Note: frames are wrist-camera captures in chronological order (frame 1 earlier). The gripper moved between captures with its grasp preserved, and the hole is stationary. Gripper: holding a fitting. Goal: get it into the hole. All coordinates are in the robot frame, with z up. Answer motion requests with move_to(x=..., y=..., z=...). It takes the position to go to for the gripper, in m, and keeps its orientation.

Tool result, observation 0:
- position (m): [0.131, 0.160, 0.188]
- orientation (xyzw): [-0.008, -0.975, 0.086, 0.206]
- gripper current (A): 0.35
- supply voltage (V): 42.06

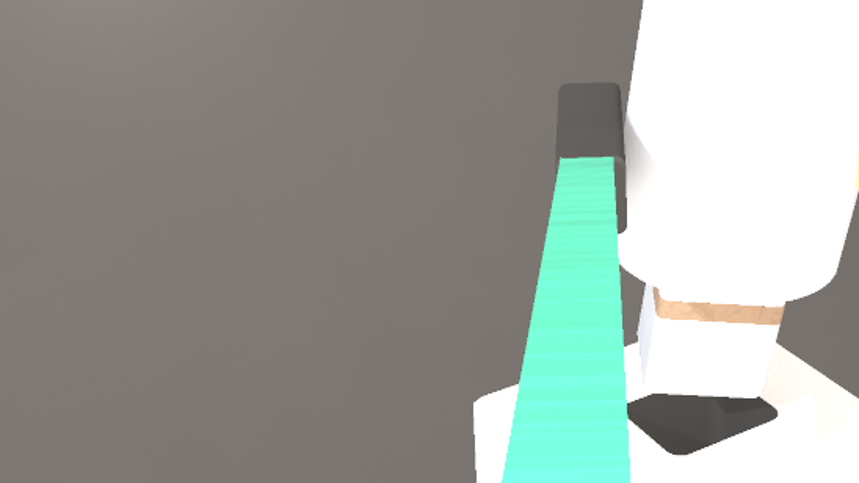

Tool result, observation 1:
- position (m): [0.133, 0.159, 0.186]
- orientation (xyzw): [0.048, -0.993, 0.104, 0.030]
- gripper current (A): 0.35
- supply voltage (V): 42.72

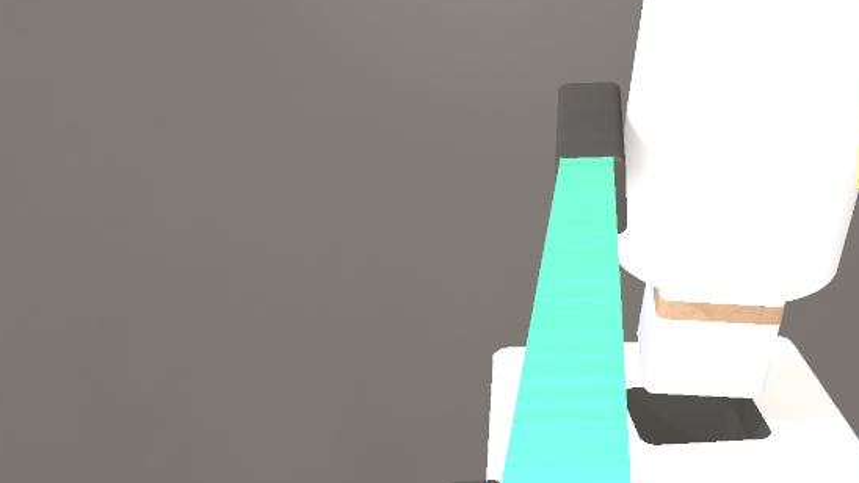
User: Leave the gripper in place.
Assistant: move_to(x=0.133, y=0.159, z=0.186)
